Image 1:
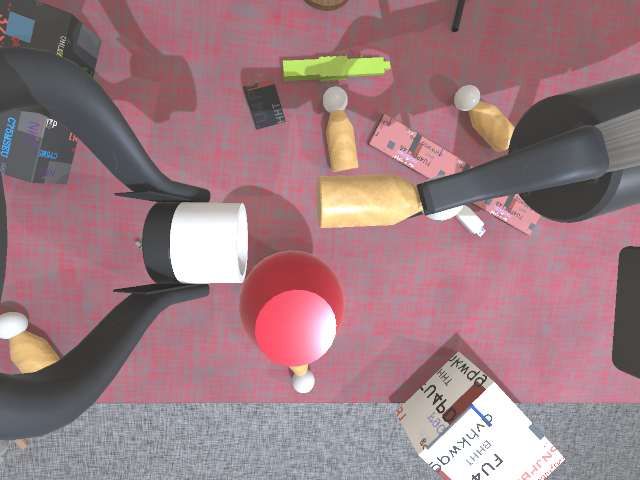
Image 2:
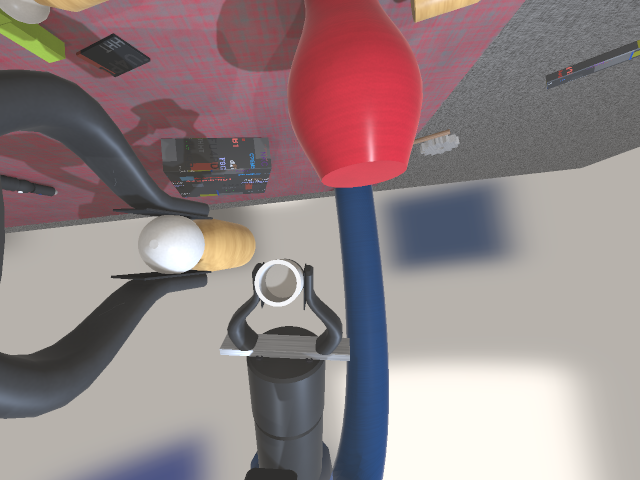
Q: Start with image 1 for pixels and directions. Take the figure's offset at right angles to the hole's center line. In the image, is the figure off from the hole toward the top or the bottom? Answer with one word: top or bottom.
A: top
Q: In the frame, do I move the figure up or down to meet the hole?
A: down
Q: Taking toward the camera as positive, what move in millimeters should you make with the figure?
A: 21.6 mm
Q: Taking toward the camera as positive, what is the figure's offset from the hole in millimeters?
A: -21.6 mm
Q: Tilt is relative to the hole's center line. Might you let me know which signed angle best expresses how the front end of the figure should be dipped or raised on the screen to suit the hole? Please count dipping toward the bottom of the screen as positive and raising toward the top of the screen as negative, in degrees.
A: -3.1°
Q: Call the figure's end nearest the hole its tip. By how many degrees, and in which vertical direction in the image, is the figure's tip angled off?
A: 3.1° down
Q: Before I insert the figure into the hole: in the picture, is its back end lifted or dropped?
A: Lifted
